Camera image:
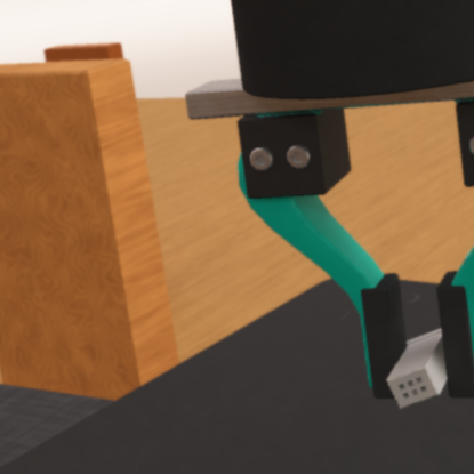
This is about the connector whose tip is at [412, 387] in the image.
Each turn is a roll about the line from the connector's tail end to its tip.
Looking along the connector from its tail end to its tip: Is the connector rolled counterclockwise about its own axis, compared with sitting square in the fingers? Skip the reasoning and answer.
No
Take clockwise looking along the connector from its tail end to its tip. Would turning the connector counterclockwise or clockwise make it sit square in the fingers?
Counterclockwise
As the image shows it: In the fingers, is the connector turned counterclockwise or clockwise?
Counterclockwise
